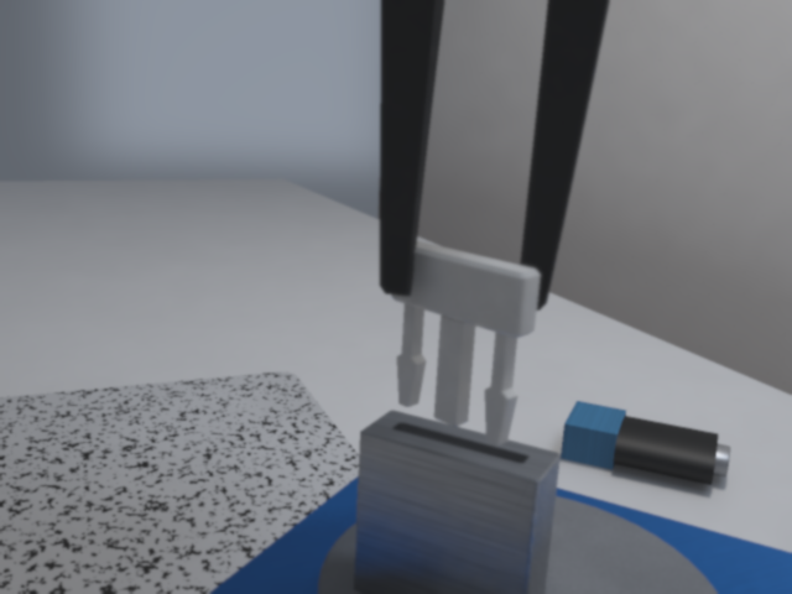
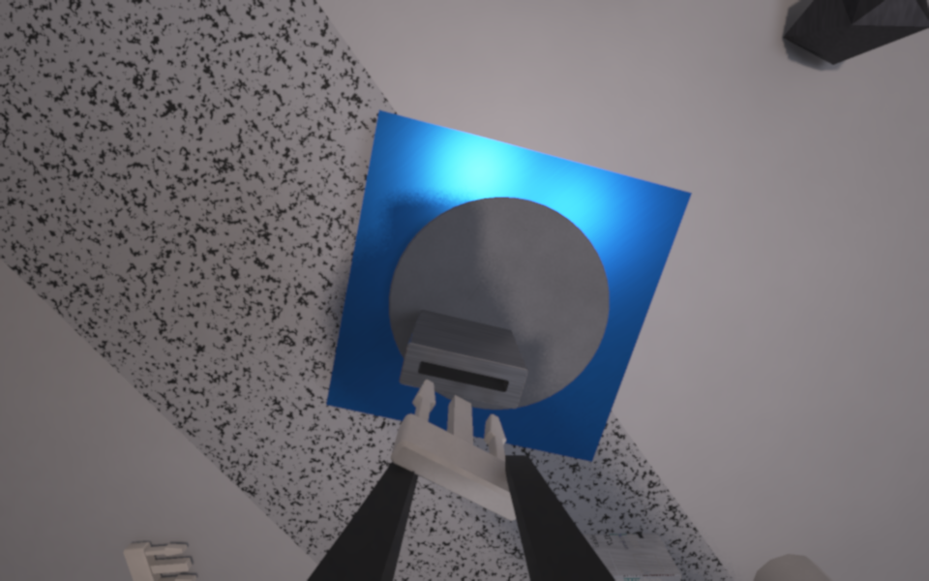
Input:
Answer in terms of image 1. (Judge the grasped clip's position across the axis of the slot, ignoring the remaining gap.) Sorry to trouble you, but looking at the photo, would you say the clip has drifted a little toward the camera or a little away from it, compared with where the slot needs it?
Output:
toward
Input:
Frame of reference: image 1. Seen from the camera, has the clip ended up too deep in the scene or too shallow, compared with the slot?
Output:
Too shallow
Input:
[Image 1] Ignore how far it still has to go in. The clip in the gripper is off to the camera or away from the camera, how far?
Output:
To the camera, 6.2 mm.
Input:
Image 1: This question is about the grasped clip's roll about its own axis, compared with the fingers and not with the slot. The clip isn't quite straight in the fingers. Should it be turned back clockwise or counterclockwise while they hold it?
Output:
It should be turned back counterclockwise, 30 degrees.
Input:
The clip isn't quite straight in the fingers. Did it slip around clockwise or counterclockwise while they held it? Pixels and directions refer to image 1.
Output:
It slipped around clockwise, 30 degrees.
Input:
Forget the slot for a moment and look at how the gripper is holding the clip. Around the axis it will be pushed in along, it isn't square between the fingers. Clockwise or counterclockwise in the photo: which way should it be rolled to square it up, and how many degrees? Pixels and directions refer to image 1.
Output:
counterclockwise, 30 degrees
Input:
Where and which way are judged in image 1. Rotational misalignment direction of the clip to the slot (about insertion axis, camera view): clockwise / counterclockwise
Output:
clockwise
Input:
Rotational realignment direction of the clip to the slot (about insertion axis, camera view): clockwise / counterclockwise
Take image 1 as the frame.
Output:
counterclockwise
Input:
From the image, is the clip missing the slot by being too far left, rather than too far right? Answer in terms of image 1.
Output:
Yes
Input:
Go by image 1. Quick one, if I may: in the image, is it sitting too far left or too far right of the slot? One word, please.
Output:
left
